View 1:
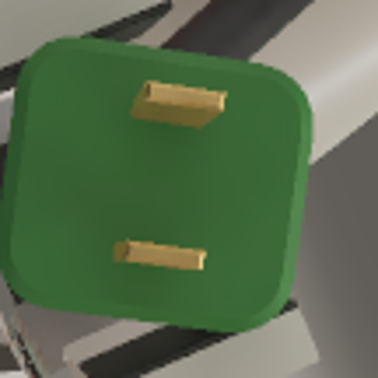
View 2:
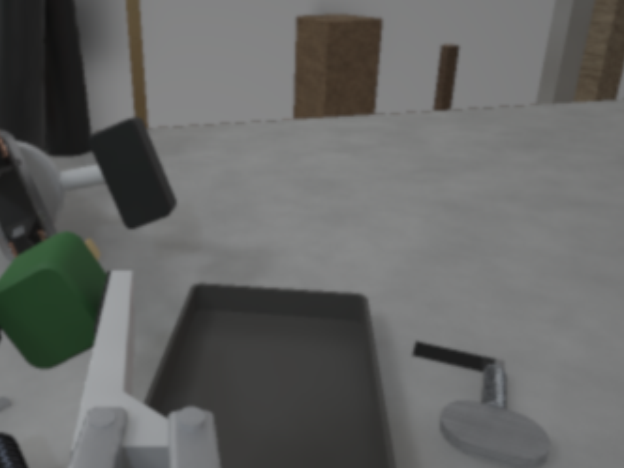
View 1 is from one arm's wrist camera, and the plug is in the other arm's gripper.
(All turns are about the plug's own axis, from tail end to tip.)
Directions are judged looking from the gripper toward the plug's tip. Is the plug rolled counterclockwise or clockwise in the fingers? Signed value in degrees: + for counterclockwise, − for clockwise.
+31

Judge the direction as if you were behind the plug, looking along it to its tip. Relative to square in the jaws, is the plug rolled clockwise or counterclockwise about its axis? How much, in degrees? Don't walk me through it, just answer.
Counterclockwise, 31 degrees

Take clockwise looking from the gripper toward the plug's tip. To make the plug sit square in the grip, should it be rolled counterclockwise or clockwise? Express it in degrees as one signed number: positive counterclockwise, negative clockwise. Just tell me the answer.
-31

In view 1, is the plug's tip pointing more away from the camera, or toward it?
Toward

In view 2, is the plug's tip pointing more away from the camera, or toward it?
Away
